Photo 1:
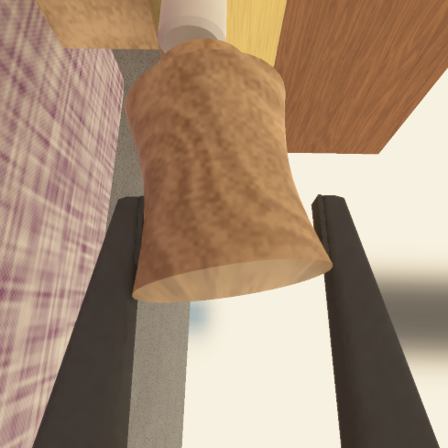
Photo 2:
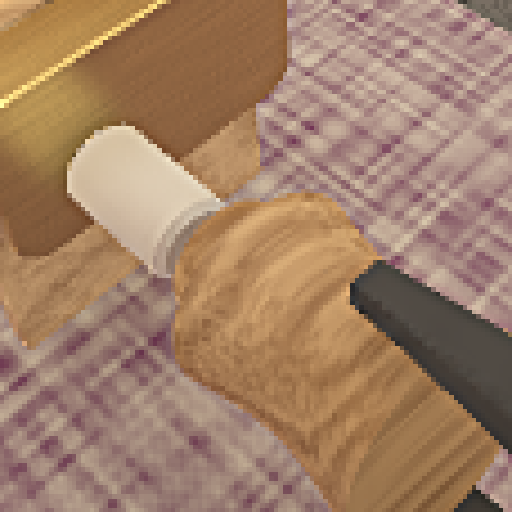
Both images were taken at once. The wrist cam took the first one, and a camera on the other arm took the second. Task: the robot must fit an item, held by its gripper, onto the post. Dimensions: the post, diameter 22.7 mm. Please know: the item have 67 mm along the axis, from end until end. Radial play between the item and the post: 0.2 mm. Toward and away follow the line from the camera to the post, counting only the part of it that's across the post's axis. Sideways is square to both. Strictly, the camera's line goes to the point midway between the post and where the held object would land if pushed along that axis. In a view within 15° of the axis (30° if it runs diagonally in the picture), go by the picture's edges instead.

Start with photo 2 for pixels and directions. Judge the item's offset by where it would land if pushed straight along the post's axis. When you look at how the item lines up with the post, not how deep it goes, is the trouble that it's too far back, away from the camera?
No
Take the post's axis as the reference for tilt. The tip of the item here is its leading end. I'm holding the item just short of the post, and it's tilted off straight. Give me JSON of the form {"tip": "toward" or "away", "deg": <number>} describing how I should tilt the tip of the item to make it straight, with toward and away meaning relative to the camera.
{"tip": "toward", "deg": 10}
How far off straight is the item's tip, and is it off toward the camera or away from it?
10°, away from the camera
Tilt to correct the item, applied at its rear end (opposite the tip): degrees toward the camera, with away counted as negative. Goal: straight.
-10°
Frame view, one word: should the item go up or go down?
down
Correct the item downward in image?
Yes
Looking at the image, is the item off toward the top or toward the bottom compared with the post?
It's off toward the top of the image.
